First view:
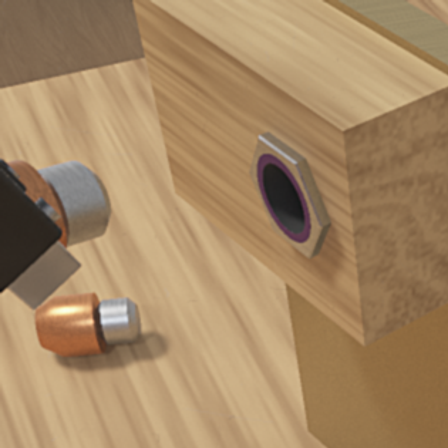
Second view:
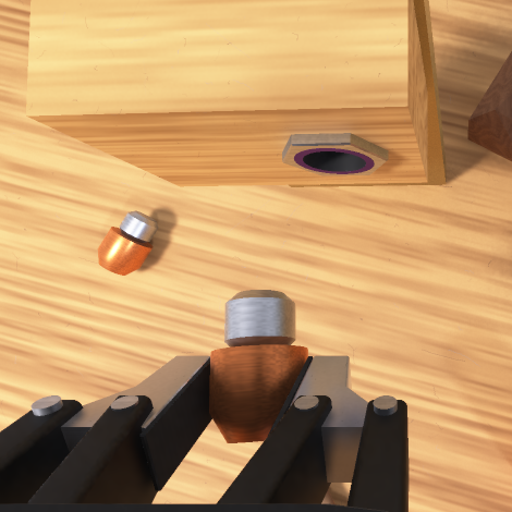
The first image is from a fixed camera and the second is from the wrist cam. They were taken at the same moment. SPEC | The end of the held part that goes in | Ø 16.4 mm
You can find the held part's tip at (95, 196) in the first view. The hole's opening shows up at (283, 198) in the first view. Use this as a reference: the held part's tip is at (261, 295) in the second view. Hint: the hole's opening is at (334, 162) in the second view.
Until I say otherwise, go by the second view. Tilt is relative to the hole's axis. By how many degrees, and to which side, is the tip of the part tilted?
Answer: 2° to the left
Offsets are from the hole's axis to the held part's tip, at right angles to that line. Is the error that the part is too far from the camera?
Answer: No
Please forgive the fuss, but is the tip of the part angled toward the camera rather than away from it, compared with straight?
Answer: No
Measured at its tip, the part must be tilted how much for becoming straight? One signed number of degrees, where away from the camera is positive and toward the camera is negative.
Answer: -11°
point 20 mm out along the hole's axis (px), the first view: (207, 232)
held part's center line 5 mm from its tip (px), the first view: (74, 202)
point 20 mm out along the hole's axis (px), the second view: (334, 236)
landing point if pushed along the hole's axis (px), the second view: (263, 152)
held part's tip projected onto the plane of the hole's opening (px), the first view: (238, 137)
